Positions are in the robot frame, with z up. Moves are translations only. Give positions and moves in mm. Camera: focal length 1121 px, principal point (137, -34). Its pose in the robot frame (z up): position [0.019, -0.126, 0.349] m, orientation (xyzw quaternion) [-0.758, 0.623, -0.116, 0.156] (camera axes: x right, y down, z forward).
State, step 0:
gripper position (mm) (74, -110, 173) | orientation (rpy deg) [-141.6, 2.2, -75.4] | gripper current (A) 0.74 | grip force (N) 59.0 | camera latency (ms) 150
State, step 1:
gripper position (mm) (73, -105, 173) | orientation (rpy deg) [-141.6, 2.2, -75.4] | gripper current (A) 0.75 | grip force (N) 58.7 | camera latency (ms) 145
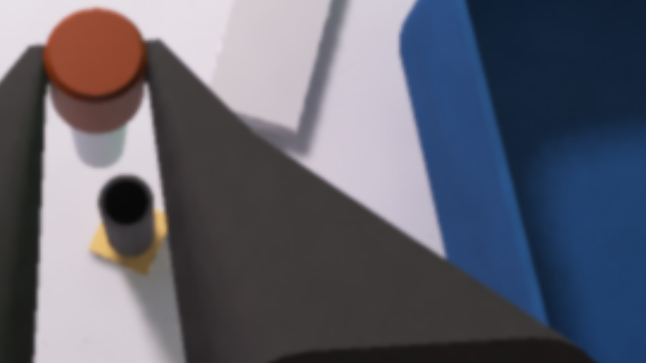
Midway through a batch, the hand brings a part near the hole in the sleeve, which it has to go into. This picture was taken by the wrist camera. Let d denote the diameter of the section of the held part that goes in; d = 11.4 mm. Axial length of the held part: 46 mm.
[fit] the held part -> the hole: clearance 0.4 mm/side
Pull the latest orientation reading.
[-141.6, 2.2, -75.4]

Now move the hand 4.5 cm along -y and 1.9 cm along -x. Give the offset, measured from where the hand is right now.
(-19, -45, 0)

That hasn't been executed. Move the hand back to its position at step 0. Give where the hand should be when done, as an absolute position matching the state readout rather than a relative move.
(74, -110, 173)
